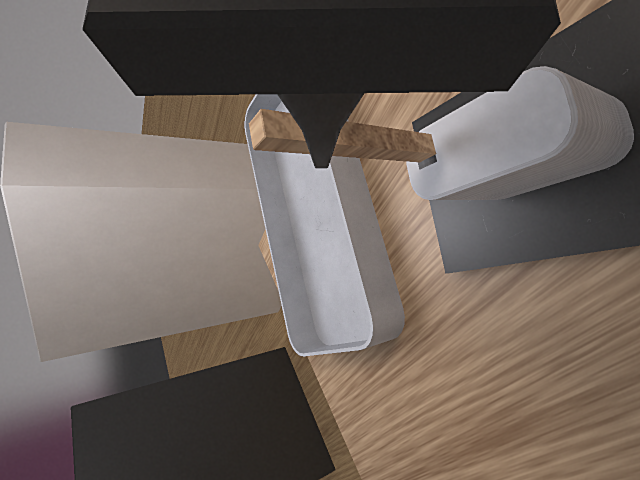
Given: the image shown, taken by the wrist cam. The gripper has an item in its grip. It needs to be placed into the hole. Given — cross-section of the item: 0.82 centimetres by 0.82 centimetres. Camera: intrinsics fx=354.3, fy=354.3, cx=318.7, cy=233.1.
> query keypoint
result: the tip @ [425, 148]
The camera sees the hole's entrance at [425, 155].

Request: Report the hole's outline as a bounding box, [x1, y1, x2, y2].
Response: [414, 140, 437, 169]
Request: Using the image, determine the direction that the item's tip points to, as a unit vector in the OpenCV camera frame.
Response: [0.81, -0.07, 0.58]
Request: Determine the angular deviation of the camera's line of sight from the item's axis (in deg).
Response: 39°
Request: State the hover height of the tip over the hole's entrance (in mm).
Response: 7 mm
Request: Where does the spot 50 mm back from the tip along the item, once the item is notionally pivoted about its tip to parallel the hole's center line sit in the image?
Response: [322, 135]
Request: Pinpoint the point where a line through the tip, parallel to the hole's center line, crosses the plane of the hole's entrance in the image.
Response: [436, 149]
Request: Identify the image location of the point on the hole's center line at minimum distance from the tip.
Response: [414, 154]
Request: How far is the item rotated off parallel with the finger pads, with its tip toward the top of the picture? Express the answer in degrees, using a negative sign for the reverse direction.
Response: 12
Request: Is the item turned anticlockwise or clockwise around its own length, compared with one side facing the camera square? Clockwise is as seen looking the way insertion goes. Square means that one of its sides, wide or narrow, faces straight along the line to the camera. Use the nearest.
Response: Anticlockwise
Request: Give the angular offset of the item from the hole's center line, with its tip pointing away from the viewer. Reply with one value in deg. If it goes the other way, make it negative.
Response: 0
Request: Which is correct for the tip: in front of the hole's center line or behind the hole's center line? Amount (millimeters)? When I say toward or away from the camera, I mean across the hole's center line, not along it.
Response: In front, 5 mm
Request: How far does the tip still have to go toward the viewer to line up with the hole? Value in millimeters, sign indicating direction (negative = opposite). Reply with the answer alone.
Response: -5
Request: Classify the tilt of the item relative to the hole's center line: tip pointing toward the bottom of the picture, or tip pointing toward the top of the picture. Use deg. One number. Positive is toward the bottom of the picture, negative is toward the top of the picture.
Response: 0
